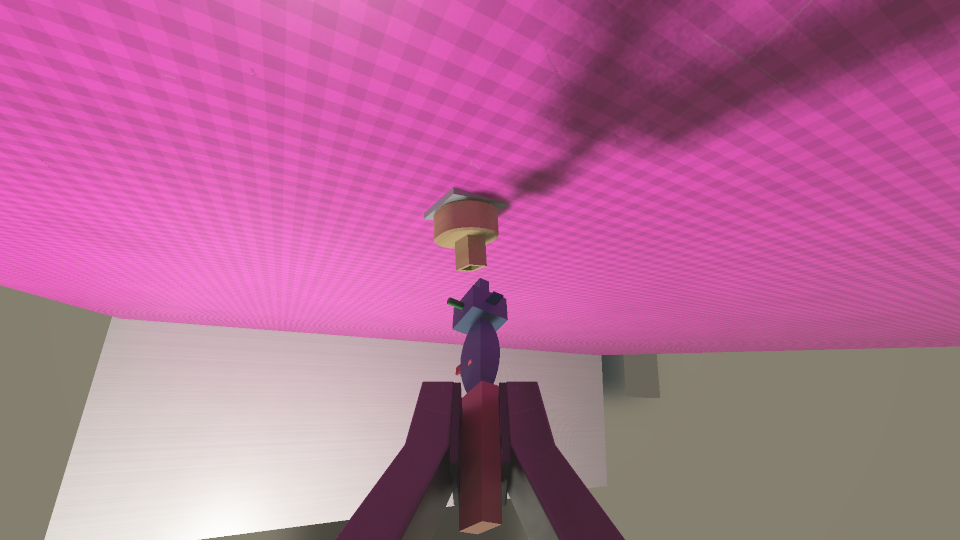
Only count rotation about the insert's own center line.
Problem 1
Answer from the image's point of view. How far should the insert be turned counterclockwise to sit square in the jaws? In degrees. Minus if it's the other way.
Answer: 31
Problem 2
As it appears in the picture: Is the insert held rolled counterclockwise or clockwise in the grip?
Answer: Clockwise
